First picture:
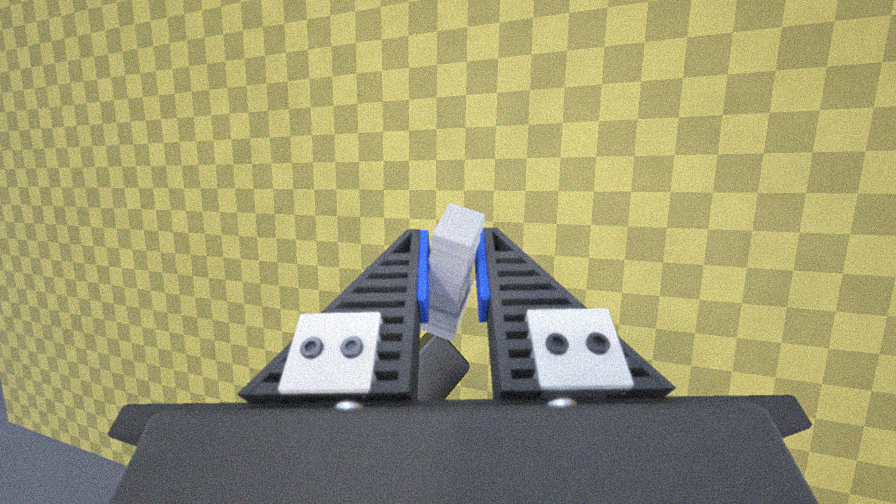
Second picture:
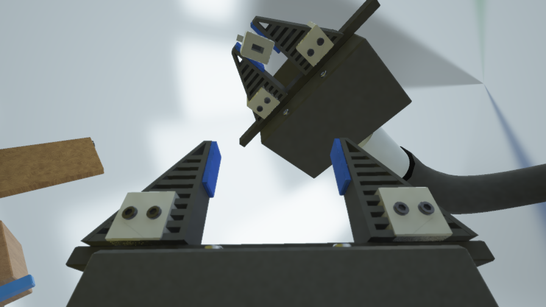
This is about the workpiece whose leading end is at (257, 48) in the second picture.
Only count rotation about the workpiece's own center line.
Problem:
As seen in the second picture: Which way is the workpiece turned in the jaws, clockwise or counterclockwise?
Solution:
Counterclockwise

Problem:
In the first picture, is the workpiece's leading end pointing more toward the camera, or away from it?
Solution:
Away

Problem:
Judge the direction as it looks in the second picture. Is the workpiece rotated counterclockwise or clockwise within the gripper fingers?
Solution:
Counterclockwise

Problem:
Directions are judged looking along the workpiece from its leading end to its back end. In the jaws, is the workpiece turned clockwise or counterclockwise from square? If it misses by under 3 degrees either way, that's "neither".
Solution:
Counterclockwise

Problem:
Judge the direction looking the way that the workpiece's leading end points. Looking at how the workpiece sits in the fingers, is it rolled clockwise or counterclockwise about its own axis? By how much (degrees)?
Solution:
21 degrees clockwise
